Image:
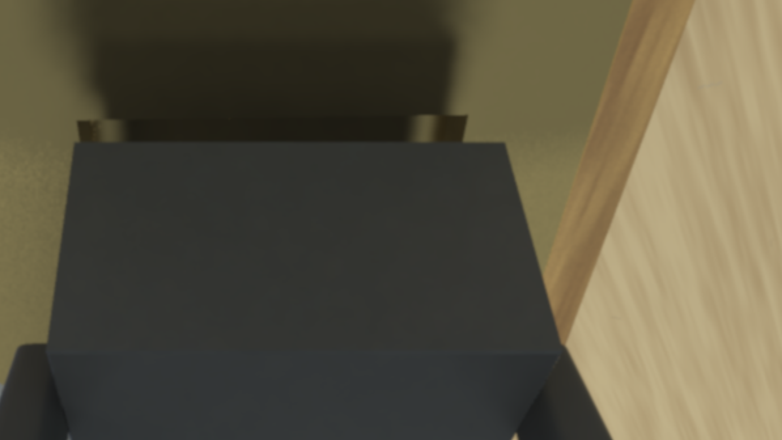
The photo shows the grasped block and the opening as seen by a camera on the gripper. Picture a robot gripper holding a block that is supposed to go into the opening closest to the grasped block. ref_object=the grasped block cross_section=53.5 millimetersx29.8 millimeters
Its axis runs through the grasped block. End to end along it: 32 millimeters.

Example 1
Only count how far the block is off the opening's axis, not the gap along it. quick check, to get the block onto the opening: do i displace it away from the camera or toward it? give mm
away from the camera, 5.4 mm

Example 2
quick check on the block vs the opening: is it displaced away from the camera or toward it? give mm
toward the camera, 5.4 mm

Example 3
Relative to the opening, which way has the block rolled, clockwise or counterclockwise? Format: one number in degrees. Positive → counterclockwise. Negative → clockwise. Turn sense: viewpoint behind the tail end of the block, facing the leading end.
-1

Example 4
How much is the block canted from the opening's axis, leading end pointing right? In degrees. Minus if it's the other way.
1

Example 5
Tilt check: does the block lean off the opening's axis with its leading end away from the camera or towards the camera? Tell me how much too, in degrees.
Towards, 9 degrees

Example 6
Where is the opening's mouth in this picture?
(269, 206)

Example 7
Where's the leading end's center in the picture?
(282, 222)

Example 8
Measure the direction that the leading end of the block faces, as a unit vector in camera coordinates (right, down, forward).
[0.00, -0.81, 0.59]

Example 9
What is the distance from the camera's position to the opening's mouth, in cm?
13.5 cm

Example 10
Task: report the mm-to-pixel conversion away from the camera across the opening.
5.3

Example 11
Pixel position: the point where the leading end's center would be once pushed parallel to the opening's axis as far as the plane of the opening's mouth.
(278, 175)

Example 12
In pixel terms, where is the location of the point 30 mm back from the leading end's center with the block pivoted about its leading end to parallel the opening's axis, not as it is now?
(295, 387)

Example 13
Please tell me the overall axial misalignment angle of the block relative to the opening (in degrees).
9 degrees
